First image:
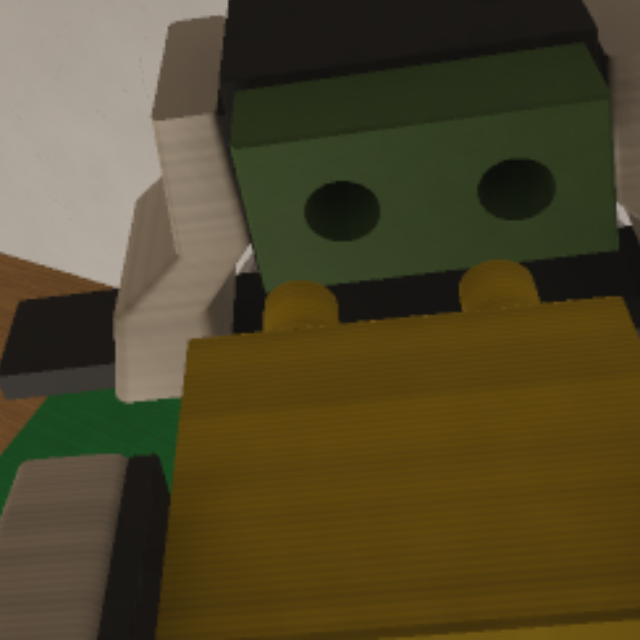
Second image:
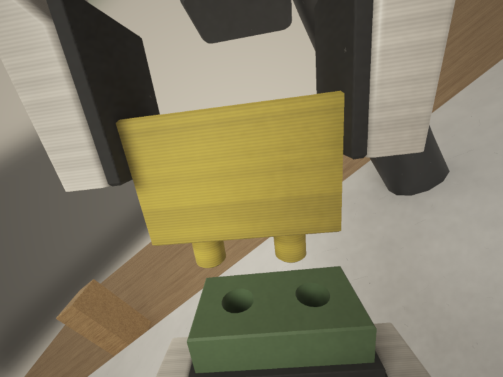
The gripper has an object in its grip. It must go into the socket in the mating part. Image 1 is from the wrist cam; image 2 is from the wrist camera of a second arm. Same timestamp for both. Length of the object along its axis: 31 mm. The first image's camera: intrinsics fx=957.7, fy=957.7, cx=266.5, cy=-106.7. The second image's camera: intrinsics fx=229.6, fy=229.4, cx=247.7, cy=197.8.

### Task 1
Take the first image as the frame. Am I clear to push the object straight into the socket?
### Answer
Not yet. Move the object 4.3 mm to the right. Then push it straight in.
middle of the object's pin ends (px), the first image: x=397, y=292
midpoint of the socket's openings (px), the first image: x=428, y=201
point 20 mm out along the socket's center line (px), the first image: x=461, y=370
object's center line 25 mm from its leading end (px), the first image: x=438, y=590
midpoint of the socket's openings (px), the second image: x=274, y=297
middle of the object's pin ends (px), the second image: x=250, y=257
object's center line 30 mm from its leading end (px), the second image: x=230, y=113
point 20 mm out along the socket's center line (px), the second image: x=266, y=219
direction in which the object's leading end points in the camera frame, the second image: [0.12, 0.93, 0.34]
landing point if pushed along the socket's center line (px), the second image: x=256, y=298
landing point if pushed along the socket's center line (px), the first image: x=386, y=206
